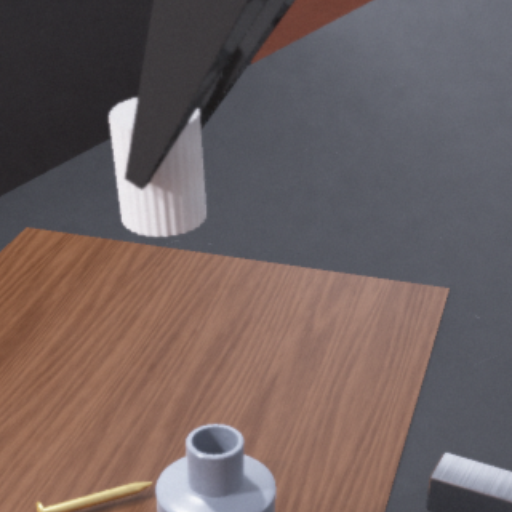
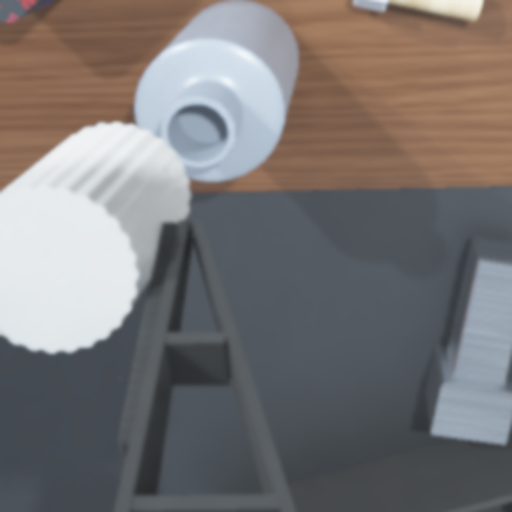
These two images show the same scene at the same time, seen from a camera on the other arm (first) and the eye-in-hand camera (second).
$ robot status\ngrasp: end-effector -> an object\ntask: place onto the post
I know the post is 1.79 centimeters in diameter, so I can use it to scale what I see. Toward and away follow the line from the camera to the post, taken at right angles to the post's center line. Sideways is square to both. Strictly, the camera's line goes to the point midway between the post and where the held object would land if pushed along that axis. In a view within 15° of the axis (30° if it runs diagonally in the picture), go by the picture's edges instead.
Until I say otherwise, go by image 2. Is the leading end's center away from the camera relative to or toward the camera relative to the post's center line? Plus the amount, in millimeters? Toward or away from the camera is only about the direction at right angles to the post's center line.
11 mm toward

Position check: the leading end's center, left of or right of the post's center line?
Left

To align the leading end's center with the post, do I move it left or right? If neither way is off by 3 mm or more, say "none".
Right

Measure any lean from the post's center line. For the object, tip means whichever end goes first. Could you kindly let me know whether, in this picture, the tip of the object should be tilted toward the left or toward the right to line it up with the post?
The tip should be tilted toward the left.

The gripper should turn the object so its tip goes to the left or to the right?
So the tip goes to the left.
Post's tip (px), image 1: [215, 440]
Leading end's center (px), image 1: [164, 216]
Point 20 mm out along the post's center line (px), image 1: [213, 387]
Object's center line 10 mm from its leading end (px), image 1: [161, 182]
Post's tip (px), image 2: [197, 133]
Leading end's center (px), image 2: [118, 192]
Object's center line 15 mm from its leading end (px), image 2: [86, 228]
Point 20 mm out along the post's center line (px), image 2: [182, 160]
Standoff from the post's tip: 74 mm
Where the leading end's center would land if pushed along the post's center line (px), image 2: [196, 79]
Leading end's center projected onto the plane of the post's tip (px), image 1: [175, 432]
